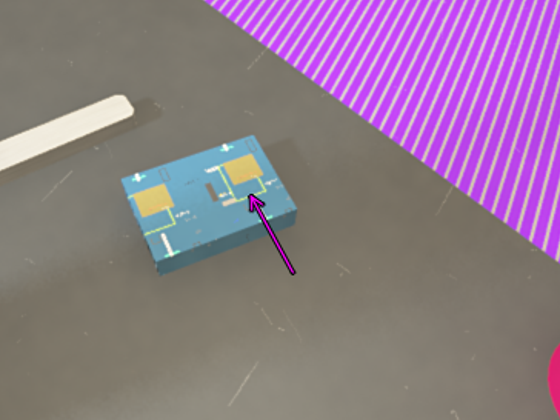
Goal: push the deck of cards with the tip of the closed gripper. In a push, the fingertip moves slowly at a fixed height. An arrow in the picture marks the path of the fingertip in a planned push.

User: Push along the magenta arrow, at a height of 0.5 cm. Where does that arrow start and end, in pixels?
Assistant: From (293, 272) to (251, 196)

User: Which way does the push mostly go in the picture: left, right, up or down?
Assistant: up

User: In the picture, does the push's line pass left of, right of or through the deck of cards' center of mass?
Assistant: Right of it

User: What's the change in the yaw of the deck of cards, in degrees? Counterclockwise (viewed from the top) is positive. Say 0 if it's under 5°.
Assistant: 27
